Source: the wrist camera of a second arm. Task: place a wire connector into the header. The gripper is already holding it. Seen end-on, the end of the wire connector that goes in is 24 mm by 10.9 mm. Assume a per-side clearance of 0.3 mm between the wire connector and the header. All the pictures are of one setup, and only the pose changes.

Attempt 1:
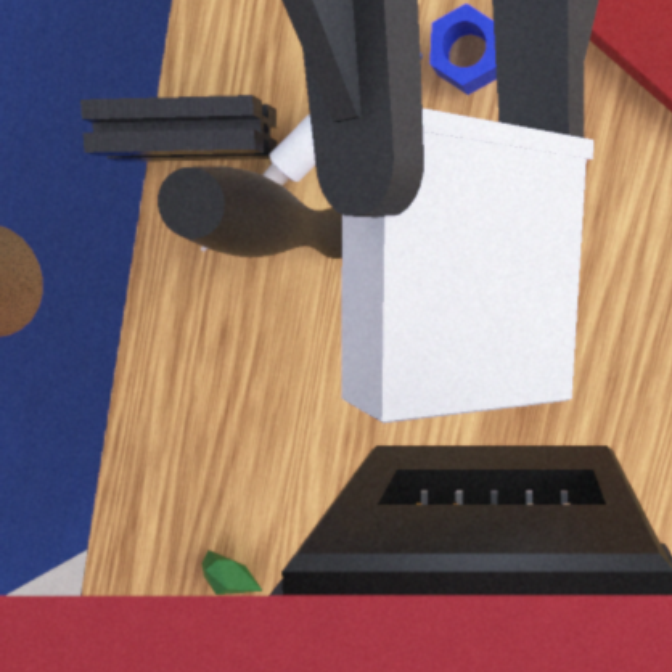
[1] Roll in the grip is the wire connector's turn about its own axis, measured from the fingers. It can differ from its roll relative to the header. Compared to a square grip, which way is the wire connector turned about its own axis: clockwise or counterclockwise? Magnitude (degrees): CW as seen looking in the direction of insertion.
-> 21° clockwise

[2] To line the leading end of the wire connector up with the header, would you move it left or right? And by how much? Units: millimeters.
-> 3.7 mm right

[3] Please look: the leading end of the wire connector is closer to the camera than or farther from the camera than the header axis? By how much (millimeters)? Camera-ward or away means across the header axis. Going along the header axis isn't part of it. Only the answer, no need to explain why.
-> 0.6 mm farther
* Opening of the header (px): (493, 485)

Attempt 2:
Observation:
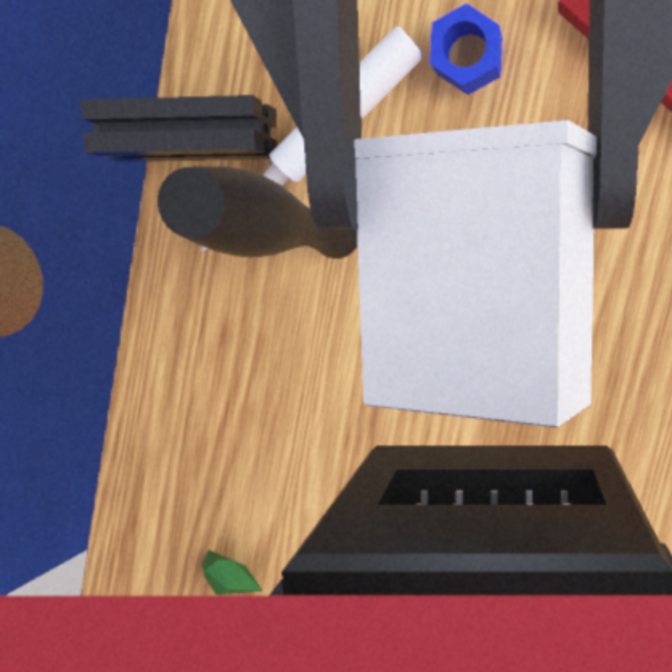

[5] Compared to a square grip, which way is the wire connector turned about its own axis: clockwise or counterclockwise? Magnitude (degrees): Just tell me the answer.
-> 26° clockwise

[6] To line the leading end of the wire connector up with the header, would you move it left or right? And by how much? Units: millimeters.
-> 1.8 mm right

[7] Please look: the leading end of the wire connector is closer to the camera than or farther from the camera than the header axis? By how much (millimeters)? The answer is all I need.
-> 1.5 mm farther
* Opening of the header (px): (493, 485)

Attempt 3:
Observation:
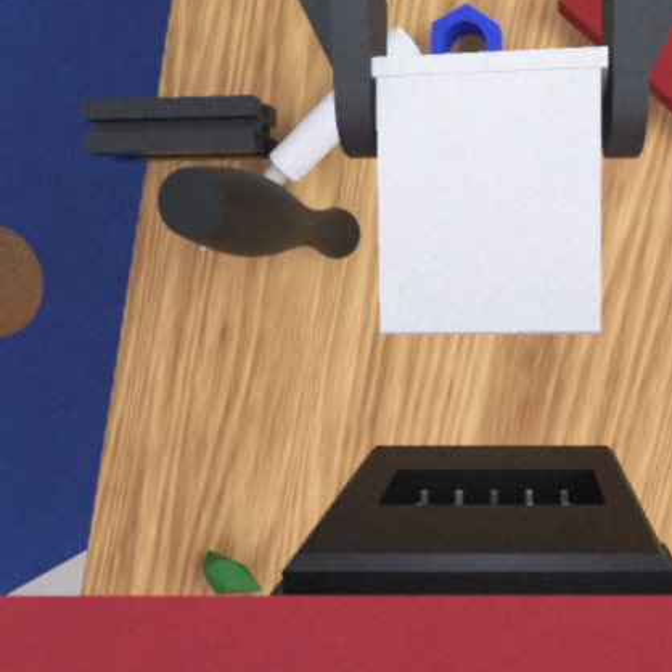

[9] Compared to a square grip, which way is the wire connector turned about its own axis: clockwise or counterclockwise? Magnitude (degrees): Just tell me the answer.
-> 6° clockwise

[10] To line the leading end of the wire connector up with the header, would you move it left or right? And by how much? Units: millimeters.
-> 0.2 mm left

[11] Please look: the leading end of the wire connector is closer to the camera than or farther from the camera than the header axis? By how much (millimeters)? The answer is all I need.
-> 2.7 mm farther
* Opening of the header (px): (493, 485)

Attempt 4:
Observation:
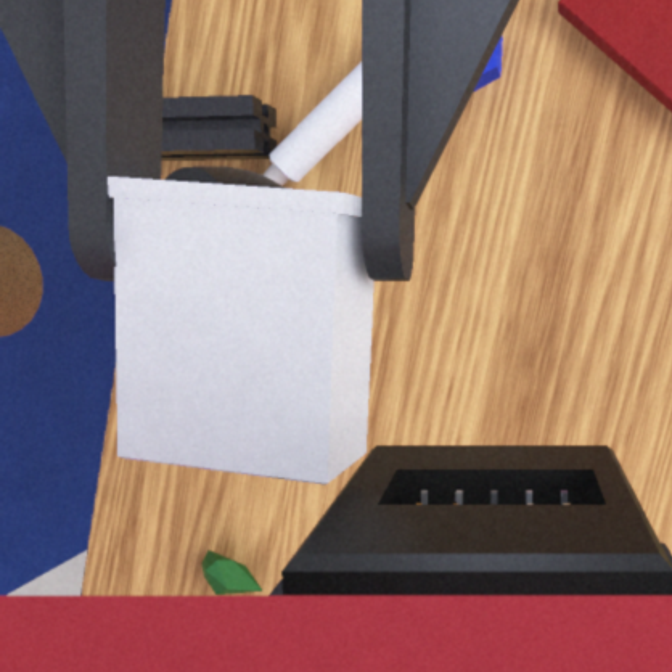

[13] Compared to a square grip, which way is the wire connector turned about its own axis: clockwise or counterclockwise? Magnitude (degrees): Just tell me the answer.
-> 8° clockwise

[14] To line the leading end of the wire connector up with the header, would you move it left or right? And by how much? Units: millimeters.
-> 27.5 mm right
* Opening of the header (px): (493, 485)

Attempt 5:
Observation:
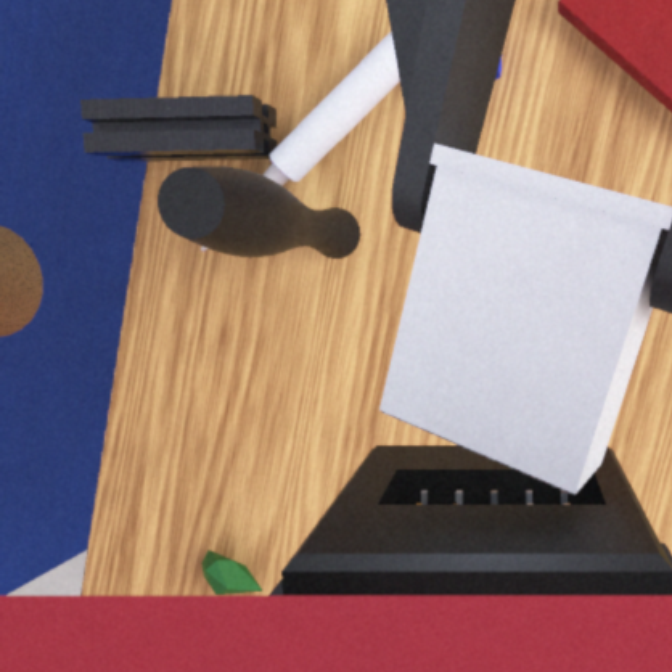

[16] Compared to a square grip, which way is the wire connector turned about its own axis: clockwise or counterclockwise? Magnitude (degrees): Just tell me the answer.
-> 0°

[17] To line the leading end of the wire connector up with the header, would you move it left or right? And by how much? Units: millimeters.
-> 0.2 mm right

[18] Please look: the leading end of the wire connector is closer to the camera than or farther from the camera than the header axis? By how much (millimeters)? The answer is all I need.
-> 0.0 mm
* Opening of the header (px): (493, 485)

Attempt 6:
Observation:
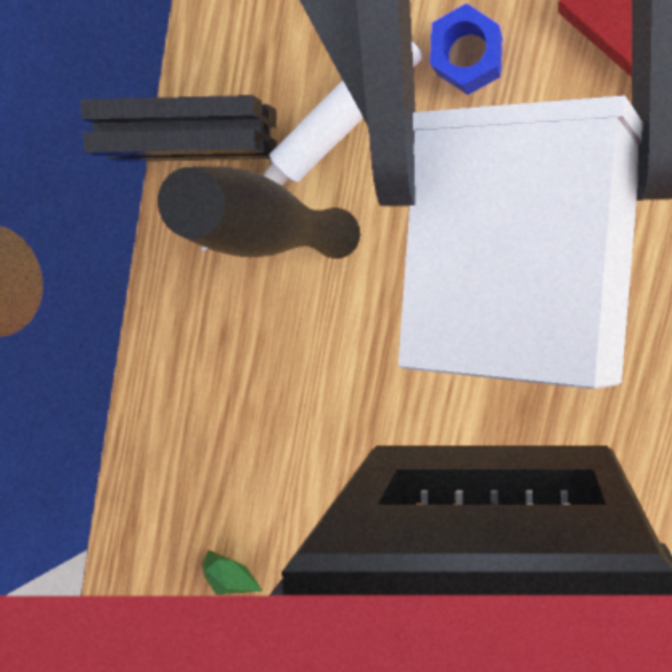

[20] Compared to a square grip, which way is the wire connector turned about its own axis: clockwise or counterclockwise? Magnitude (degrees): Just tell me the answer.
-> 25° clockwise

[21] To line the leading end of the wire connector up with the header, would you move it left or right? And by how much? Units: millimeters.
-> 2.0 mm left

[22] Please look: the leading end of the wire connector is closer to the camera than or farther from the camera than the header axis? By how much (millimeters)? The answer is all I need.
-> 2.9 mm farther
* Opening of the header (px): (493, 485)

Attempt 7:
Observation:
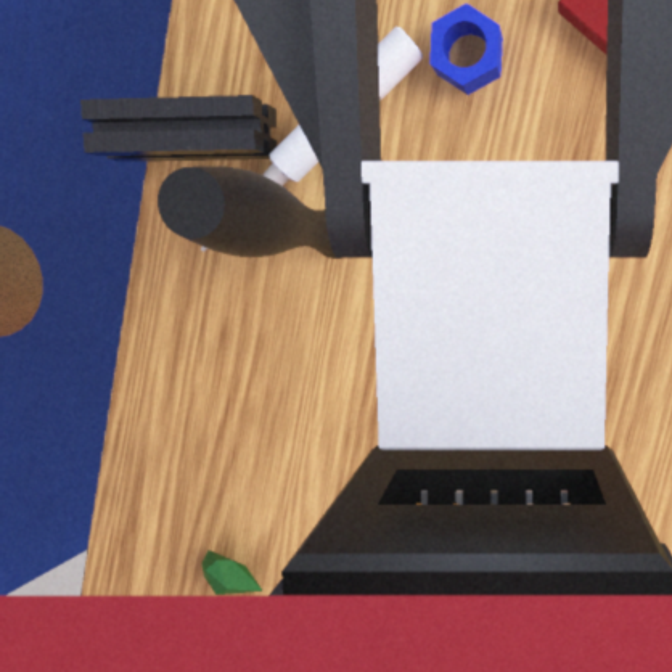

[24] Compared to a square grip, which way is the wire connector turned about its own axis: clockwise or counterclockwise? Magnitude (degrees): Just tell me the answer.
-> 0°

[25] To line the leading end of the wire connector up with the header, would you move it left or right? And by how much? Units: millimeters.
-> 0.0 mm

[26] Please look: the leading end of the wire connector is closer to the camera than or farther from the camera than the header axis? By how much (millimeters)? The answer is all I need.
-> 0.0 mm
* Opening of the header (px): (493, 485)

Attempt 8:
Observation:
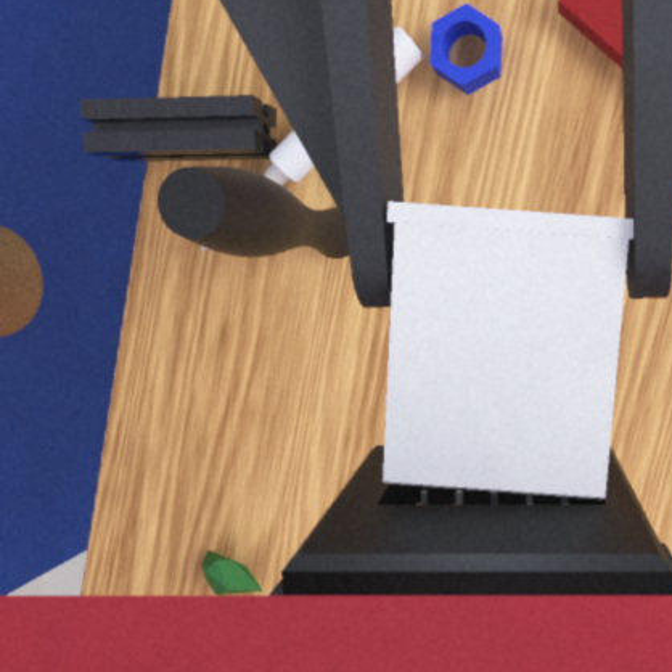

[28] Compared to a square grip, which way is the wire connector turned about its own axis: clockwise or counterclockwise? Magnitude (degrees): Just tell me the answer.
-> 3° counterclockwise

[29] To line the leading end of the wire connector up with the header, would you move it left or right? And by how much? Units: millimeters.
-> 0.3 mm left

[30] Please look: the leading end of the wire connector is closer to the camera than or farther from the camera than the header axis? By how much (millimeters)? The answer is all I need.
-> 0.0 mm
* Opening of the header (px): (493, 485)
